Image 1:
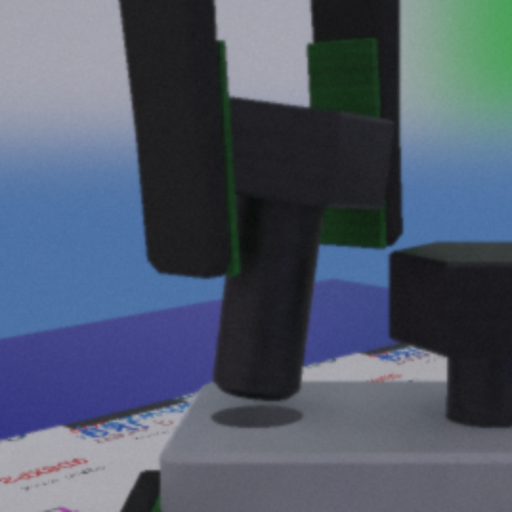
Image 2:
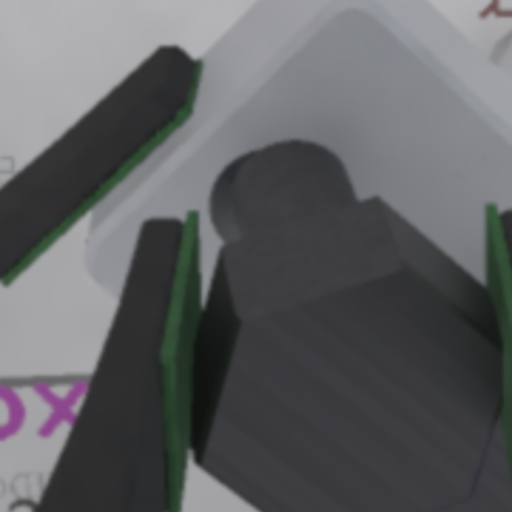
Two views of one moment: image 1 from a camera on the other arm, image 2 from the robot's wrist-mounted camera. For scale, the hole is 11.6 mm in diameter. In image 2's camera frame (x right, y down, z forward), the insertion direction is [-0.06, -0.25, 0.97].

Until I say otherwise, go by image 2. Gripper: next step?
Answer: Tilt the grasped dowel's tail end 7° to the left and 4° toward the viewer, pivoting on its leading end. Move the grasped dowel 1.9 mm to the left and 2.5 mm away from the viewer. Then guide it straight in.
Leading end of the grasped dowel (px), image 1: (255, 392)
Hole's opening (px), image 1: (257, 416)
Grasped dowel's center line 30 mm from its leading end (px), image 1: (285, 158)
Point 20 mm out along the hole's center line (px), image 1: (255, 258)
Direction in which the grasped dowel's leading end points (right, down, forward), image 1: [-0.14, 0.99, 0.10]
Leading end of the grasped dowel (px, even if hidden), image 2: (289, 189)
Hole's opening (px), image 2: (270, 205)
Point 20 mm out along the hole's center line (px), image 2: (273, 301)
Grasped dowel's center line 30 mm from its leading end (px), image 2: (343, 365)
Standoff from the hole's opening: 2.3 mm
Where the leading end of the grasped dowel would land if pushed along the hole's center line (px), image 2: (288, 179)
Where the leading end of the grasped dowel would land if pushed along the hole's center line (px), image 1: (255, 410)
